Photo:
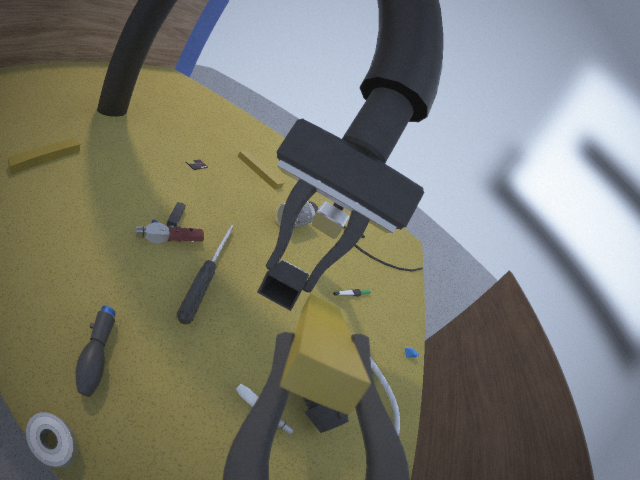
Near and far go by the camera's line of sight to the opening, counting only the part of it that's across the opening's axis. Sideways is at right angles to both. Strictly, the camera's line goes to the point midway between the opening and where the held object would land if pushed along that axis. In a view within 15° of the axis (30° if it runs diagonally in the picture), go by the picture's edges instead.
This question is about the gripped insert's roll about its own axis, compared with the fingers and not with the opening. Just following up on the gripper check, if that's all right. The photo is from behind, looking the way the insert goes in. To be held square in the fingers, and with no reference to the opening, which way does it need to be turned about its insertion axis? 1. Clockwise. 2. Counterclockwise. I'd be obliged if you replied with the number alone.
2

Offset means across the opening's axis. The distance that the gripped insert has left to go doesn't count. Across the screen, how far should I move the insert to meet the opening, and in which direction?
31.3 mm to the left

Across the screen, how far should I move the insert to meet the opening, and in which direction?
31.3 mm to the left

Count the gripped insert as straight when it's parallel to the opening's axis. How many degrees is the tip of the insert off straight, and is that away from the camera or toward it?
8°, away from the camera

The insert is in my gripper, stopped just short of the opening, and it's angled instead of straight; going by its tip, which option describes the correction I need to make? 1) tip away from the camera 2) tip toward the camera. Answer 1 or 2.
2

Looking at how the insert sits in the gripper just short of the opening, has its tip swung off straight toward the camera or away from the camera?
Its tip has swung 8° away from the camera.
